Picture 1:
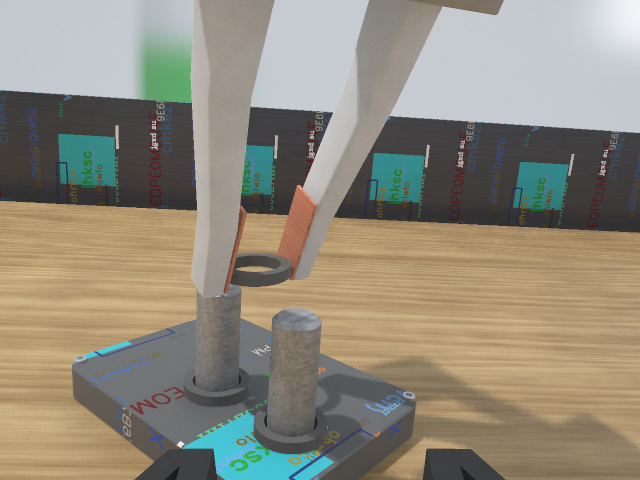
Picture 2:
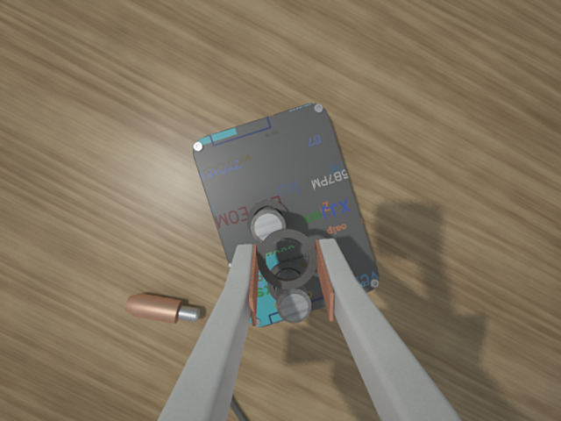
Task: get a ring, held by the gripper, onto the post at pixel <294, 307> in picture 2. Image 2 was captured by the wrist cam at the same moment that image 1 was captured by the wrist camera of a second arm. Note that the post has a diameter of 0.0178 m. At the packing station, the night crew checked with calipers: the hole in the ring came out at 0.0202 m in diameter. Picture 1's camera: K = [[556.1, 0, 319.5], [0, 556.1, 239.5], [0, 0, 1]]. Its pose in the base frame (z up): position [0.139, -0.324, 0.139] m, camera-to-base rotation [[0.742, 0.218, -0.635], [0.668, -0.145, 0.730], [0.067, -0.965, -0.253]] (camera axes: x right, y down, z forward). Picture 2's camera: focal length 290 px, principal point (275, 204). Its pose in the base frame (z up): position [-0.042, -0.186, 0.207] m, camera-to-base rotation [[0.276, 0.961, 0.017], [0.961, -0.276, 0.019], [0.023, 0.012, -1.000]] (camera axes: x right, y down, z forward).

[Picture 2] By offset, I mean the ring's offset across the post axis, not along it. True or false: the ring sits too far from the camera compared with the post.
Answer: False
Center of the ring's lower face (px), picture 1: (254, 274)
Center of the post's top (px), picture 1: (297, 315)
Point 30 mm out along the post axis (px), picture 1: (302, 233)
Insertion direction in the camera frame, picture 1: [-0.07, 0.97, 0.25]
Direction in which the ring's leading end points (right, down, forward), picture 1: [-0.04, 0.96, 0.27]
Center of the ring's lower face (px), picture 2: (286, 257)
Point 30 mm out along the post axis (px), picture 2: (300, 335)
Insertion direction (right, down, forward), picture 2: [-0.02, -0.01, 1.00]
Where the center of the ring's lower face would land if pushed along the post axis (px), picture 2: (286, 254)
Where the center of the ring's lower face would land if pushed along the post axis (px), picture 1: (254, 292)
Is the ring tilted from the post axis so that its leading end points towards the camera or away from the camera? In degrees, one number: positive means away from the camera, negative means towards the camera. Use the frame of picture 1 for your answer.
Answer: 0.8
